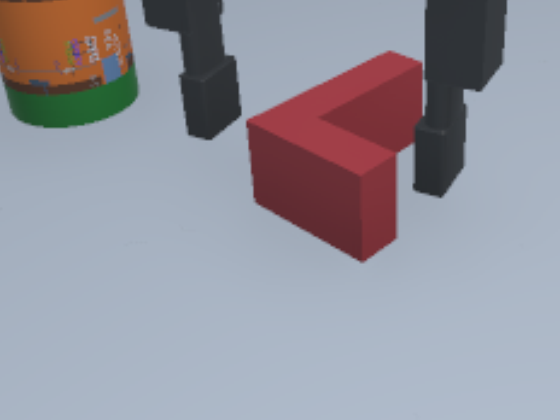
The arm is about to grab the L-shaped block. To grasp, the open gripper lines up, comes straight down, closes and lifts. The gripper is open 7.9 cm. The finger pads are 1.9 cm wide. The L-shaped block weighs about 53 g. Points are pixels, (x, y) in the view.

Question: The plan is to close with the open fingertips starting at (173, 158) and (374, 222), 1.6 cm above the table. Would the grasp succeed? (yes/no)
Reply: no
